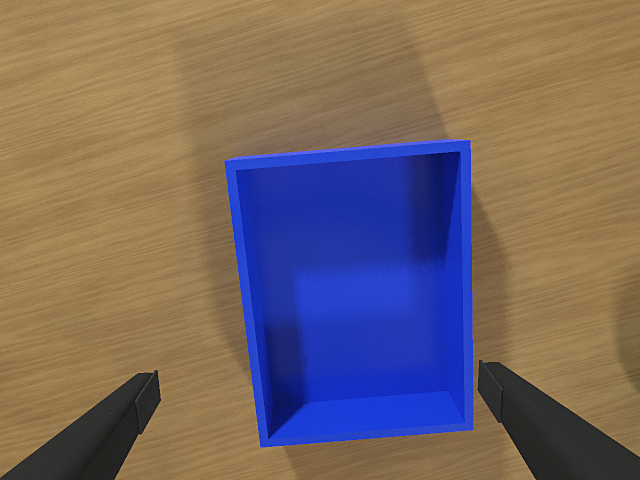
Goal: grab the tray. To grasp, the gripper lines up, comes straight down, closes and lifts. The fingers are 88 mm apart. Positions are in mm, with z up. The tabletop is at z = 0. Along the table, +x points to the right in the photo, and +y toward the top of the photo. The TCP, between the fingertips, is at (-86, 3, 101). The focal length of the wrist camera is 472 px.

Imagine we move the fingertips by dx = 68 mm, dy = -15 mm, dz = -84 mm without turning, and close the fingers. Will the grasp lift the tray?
Yes

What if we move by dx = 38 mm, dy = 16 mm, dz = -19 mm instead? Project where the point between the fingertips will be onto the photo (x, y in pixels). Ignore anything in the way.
(443, 301)

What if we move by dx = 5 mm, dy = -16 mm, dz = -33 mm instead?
(333, 373)
